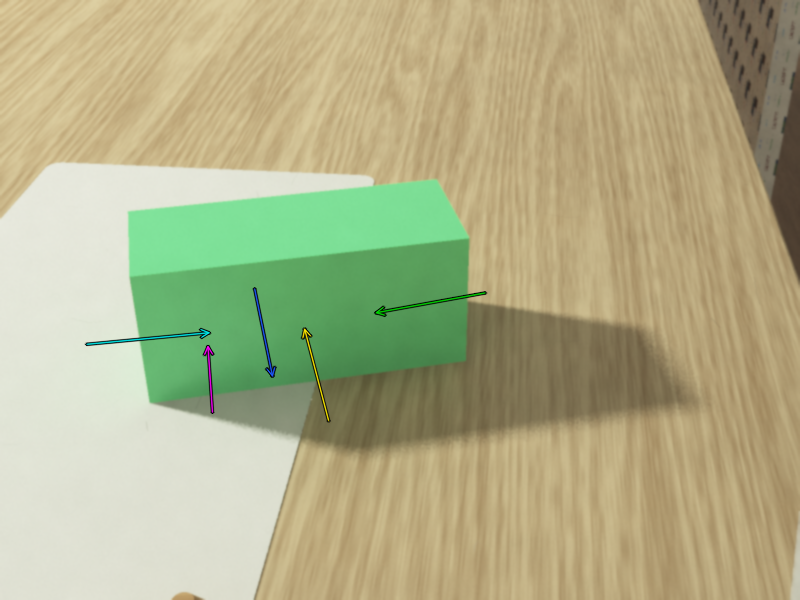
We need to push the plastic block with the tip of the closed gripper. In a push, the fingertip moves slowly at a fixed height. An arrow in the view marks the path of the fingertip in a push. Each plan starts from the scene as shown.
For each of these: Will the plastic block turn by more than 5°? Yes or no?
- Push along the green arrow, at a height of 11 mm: No
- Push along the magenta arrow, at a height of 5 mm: Yes
